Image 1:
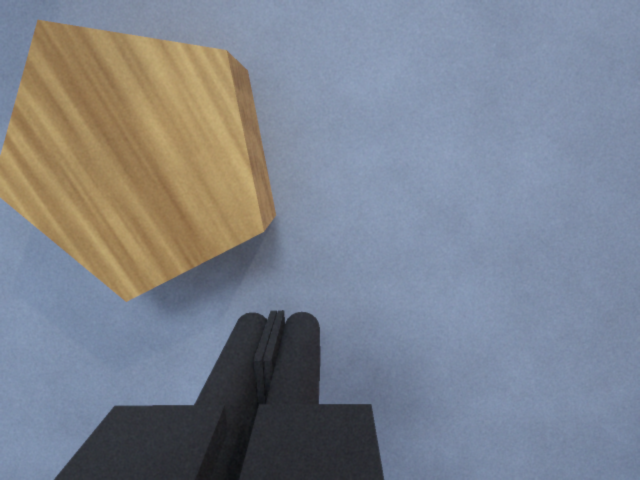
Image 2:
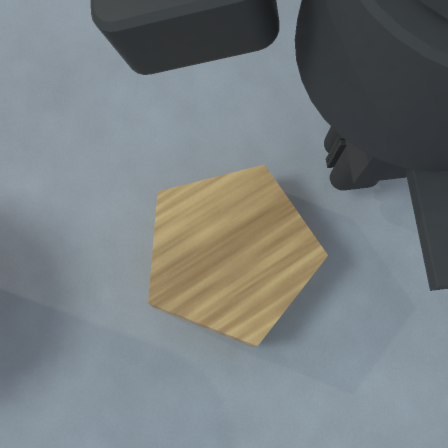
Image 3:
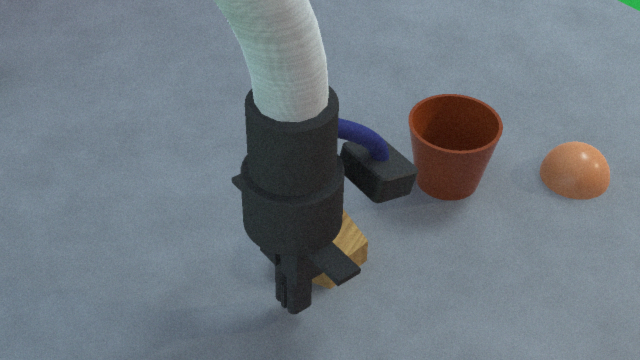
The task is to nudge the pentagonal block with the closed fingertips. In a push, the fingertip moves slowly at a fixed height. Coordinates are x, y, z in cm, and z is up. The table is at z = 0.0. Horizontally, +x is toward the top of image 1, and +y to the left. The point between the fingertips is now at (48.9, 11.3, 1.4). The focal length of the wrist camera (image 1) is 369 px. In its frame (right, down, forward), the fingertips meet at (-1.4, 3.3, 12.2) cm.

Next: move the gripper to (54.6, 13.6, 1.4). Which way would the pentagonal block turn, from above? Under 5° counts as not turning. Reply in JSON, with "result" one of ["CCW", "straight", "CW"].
{"result": "CCW"}

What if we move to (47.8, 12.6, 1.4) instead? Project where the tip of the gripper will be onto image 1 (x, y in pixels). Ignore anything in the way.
(241, 369)
